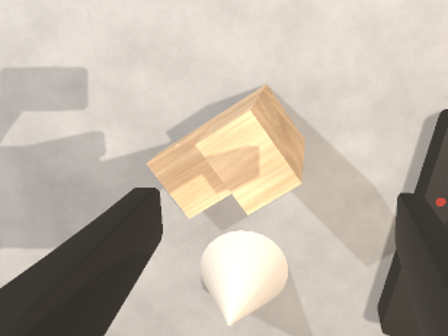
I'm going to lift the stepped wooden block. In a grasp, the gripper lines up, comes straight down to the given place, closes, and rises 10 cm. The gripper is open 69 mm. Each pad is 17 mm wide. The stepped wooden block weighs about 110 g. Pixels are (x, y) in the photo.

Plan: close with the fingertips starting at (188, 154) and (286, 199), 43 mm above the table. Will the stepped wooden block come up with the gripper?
No
